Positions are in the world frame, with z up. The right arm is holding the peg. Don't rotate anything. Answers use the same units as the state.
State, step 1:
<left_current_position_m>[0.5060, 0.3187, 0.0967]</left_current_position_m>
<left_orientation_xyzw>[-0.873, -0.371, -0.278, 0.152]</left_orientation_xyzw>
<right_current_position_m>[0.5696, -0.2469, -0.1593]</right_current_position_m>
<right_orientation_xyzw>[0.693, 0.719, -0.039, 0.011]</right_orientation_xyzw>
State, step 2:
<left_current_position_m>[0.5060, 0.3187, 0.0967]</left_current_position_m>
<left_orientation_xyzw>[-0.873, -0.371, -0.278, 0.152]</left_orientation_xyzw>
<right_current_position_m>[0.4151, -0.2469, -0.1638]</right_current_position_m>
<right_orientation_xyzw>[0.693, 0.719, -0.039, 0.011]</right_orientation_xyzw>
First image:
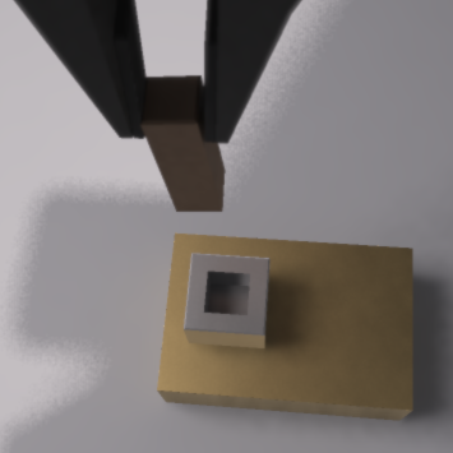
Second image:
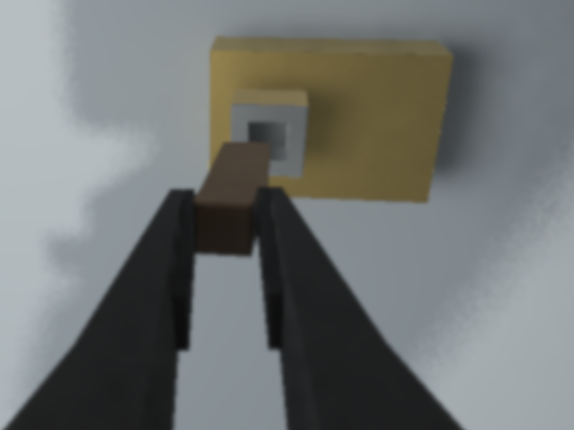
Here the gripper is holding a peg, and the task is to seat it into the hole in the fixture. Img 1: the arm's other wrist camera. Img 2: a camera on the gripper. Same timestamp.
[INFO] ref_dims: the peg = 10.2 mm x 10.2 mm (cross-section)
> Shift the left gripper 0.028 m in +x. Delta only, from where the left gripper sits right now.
[0.0280, 0.0000, 0.0000]
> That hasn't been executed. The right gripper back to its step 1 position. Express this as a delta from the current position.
[0.1545, 0.0000, 0.0045]
